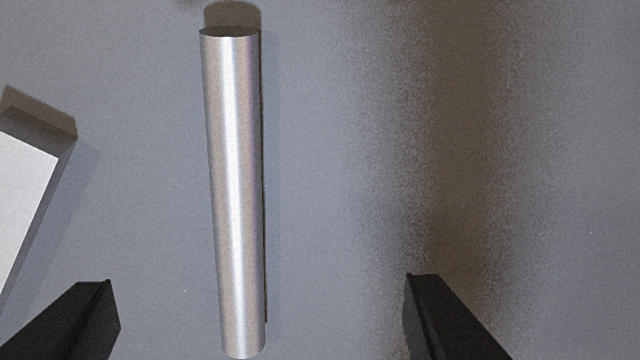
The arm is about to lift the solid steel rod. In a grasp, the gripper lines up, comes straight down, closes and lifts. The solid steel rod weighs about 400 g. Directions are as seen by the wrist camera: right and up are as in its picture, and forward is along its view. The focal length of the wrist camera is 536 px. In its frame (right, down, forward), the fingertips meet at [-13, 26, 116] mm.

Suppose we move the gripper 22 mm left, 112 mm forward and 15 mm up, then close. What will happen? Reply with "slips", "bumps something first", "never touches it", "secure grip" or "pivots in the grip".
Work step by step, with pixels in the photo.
Open fingertips: [165, 207] and [311, 204]
Their height above the table: 7 mm
Way in: clear.
The fingers overlap it by 14 mm from their tips.
Width at the pads: 20 mm
Once gripped, the pads press on it head-on.
Weight: about 400 g
Center of mass: [237, 209], 0 mm horizontally from the middle of where it's gripped
The pads can hold that.
Answer: secure grip
